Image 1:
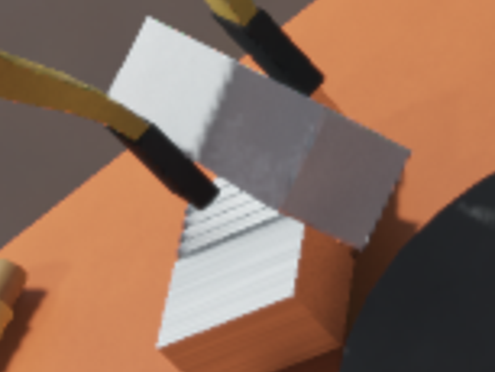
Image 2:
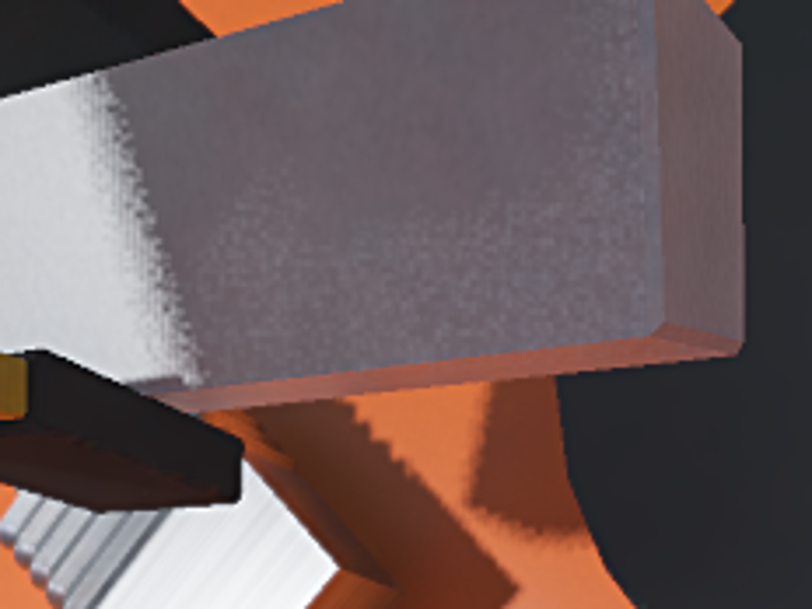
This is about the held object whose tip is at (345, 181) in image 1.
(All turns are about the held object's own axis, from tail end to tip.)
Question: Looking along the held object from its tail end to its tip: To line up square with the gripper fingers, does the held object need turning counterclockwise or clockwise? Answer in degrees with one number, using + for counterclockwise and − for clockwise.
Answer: 18
